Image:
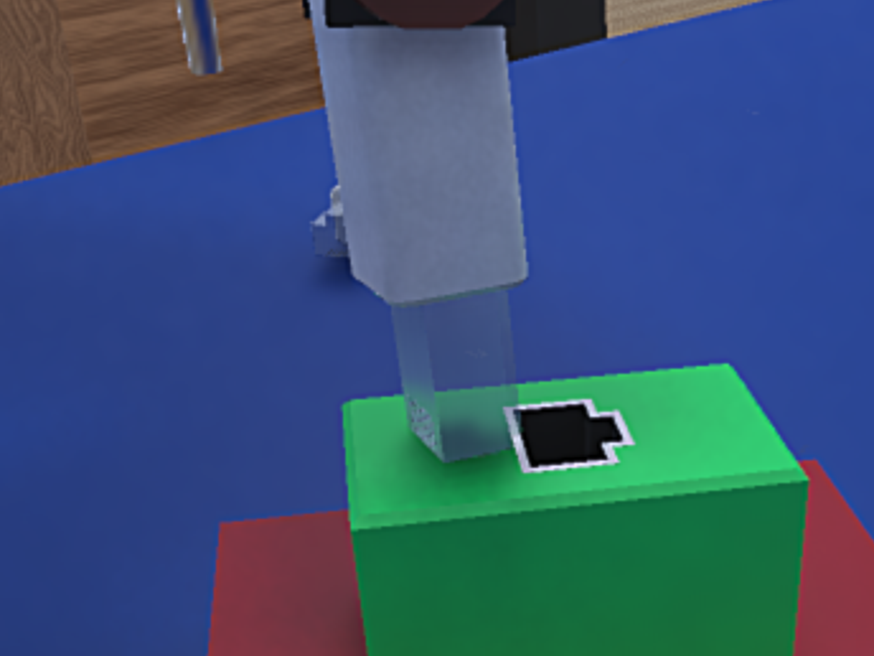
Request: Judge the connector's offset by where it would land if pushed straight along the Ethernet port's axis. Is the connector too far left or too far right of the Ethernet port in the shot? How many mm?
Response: Left, 9.5 mm
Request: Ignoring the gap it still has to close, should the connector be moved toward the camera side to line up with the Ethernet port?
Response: No
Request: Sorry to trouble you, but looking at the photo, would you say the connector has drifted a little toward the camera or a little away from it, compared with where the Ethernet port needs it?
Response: toward
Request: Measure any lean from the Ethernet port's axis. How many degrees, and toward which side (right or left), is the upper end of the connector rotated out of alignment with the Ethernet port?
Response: 3° to the left
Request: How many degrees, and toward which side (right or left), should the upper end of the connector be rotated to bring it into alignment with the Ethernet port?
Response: 3° to the right
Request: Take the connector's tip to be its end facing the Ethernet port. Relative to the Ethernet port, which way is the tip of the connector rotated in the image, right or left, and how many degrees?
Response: Right, 3 degrees
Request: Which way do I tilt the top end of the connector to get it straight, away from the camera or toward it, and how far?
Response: Toward the camera, 7 degrees
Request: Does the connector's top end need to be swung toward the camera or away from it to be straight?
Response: The top end needs to be swung toward the camera.
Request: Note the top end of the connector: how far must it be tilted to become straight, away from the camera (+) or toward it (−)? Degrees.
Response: -7°
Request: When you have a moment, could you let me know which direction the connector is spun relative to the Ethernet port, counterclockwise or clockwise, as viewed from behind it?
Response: Counterclockwise
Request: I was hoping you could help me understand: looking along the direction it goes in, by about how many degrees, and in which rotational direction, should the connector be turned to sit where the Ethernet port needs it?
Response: 13° clockwise
